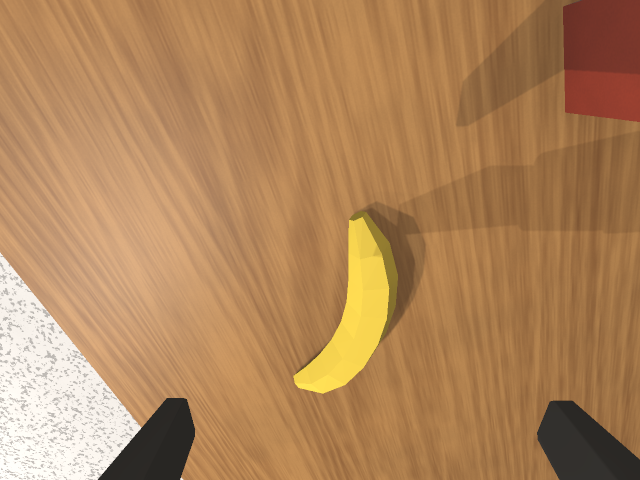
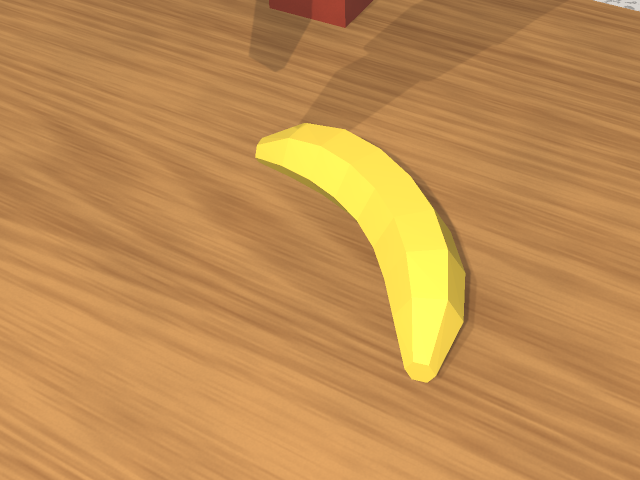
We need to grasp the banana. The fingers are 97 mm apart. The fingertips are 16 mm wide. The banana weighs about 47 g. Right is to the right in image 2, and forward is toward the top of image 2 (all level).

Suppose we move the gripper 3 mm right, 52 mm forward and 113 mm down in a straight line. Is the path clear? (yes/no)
no
